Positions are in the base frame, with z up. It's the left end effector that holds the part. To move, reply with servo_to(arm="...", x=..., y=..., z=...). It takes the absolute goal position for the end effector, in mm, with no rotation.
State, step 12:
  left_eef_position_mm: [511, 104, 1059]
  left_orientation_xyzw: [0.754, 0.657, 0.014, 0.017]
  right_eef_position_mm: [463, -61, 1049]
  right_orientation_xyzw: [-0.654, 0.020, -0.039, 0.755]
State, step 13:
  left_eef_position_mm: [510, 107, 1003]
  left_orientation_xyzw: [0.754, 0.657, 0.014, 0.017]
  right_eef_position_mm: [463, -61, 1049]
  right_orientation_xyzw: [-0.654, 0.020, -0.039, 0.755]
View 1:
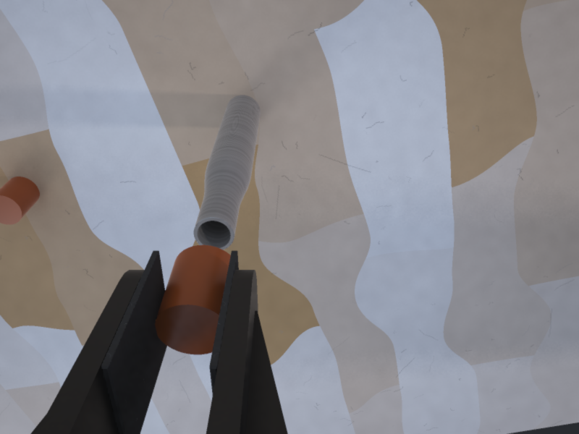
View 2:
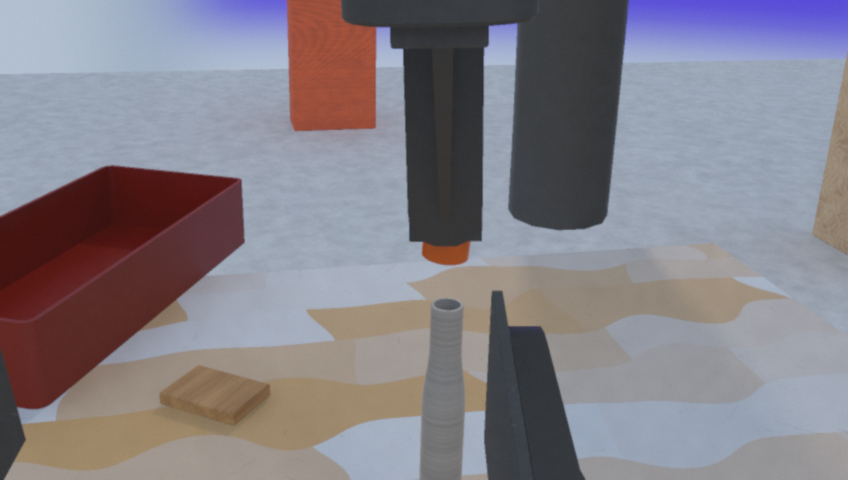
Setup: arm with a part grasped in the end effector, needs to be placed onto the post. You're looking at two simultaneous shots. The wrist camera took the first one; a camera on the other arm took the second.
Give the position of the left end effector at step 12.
[511, 104, 1059]

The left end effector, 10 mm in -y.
servo_to(arm="left", x=510, y=97, z=1003)
